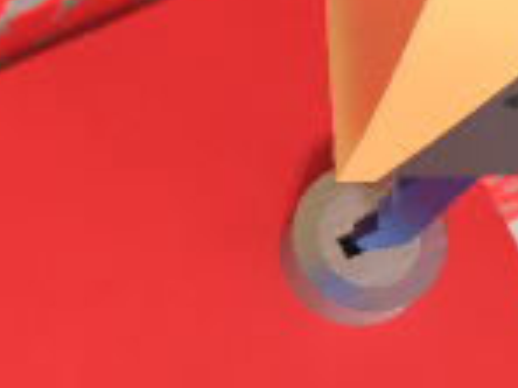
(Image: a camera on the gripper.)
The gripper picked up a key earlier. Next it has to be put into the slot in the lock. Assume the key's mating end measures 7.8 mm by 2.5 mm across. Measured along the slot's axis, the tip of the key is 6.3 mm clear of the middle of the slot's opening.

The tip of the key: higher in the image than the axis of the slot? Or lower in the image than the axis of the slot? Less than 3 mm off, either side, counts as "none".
none
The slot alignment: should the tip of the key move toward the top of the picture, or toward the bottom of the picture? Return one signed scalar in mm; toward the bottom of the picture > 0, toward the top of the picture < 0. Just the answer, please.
-2.4
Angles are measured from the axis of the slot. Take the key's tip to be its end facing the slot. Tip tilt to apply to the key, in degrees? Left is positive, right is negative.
+2°
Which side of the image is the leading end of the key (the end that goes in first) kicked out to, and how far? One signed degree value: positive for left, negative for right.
-2°
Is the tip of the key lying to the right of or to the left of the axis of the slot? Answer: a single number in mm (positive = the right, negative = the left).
-1.5
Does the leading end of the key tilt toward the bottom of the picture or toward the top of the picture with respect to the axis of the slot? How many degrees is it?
1 degree up
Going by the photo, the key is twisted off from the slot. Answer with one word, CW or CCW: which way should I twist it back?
CCW
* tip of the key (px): (372, 240)
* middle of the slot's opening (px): (369, 236)
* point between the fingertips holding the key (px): (503, 100)
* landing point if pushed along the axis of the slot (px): (359, 254)
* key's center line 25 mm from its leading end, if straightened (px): (438, 175)
